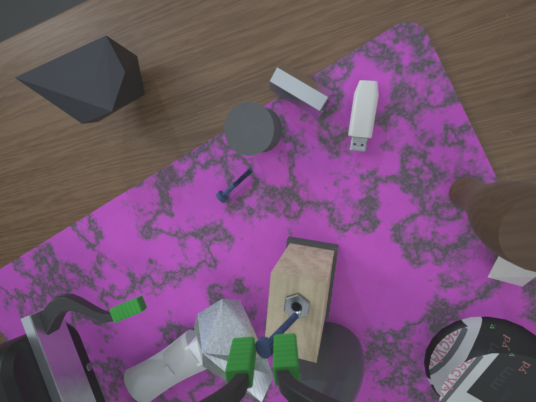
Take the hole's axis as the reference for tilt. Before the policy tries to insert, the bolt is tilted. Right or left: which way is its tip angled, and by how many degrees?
Right, 16 degrees

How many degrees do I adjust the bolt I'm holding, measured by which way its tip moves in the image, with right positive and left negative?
-16°

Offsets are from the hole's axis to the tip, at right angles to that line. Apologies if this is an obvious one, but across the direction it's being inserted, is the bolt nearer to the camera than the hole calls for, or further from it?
further

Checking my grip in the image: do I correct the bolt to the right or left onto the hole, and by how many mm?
Left, 1 mm

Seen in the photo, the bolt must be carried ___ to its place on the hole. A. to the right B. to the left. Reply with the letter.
B

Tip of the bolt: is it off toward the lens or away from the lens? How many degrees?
Toward the lens, 6°

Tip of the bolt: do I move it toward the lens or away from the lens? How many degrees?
Away from the lens, 6°

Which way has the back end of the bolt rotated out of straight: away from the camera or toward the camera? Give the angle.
Away from the camera, 6°
